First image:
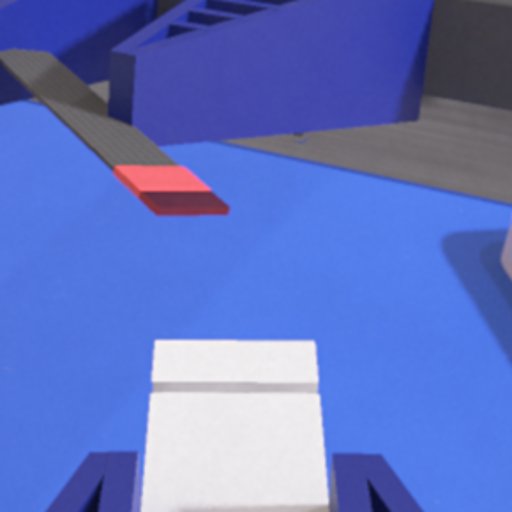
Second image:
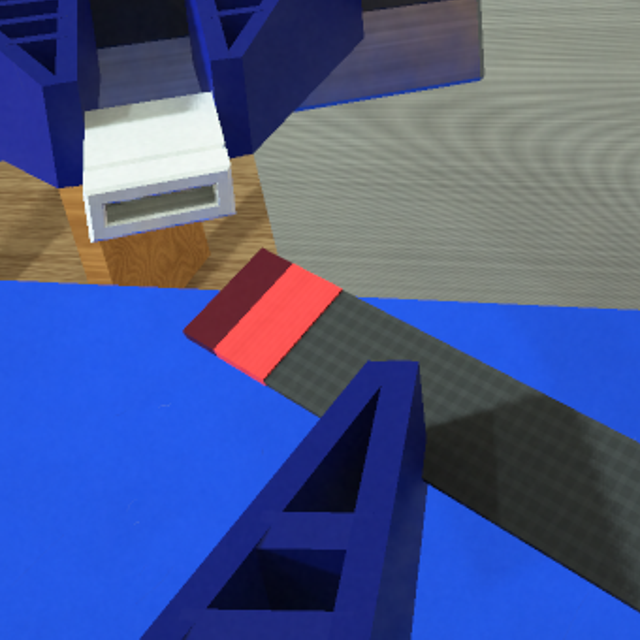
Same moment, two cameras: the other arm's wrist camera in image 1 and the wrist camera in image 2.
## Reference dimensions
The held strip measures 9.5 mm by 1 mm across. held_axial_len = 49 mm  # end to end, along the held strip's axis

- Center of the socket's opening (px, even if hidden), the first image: (234, 360)
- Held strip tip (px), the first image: (194, 211)
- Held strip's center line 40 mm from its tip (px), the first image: (42, 73)
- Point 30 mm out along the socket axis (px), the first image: (234, 161)
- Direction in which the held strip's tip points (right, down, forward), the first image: [0.53, 0.36, -0.77]
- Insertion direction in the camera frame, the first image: [-0.02, 0.52, -0.85]
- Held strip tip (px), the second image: (225, 291)
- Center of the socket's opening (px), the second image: (161, 204)
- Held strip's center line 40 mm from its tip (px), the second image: (613, 508)
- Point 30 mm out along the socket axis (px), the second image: (180, 370)
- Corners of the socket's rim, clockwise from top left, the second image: (104, 206), (214, 185), (216, 203), (107, 224)
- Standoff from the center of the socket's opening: 20.5 mm
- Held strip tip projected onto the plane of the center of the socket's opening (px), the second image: (205, 192)
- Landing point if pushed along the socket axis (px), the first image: (187, 356)
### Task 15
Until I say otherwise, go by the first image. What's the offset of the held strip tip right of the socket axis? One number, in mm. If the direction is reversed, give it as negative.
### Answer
-4.3
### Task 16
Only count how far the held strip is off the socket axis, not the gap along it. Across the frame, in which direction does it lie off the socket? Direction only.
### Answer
left
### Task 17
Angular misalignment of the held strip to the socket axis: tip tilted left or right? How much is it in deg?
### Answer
Right, 33 deg
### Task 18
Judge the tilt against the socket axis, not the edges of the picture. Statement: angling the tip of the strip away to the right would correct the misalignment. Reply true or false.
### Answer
false
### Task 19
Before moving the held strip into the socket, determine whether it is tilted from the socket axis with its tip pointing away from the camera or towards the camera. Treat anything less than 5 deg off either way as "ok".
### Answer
Towards
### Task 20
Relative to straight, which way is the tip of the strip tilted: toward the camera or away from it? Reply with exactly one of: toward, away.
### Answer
toward
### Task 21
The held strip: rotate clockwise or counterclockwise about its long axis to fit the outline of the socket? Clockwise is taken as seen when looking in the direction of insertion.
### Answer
Clockwise
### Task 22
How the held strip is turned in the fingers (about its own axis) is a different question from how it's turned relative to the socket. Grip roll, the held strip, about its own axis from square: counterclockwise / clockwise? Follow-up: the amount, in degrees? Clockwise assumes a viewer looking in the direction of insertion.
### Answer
Counterclockwise, 19 deg
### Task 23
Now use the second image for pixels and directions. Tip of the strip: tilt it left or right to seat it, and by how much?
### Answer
Right by 33°
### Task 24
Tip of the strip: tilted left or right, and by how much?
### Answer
Left by 33°
